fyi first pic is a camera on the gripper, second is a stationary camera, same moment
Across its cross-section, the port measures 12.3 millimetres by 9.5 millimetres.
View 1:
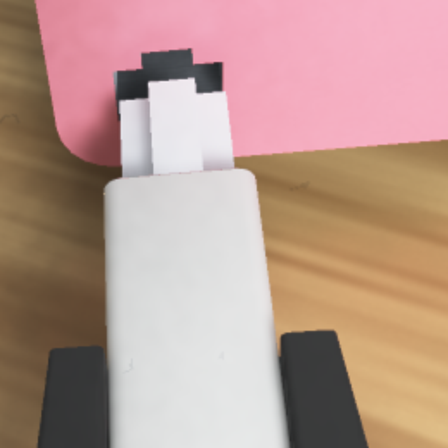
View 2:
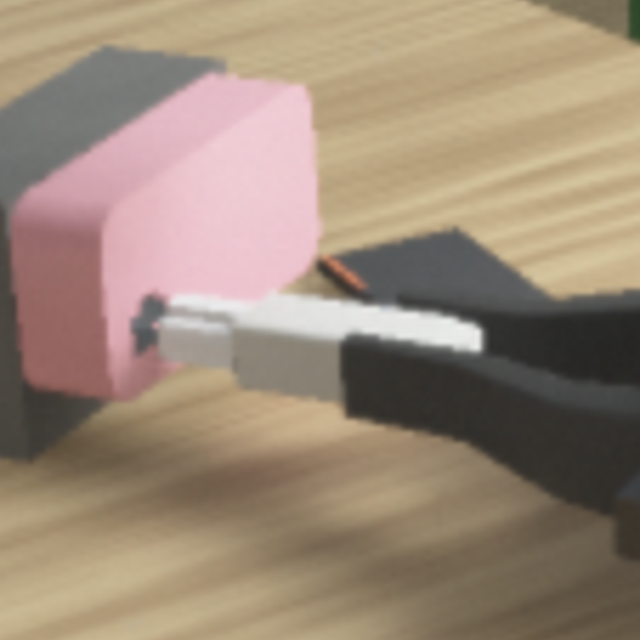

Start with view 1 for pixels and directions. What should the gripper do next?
It's lined up and straight, so slide it straight in.
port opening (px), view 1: (169, 92)
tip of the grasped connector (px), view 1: (173, 117)
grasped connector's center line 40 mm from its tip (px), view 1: (195, 409)
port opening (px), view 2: (150, 326)
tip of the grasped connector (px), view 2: (174, 328)
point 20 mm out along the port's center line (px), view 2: (254, 341)
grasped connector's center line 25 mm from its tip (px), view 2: (305, 347)
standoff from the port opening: 4.5 mm
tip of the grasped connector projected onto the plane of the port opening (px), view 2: (151, 324)
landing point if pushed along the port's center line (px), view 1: (172, 91)

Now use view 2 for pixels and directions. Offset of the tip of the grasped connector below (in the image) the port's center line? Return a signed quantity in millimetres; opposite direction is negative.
-0.2

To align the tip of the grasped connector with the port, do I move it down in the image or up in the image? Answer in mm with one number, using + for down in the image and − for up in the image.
0.2
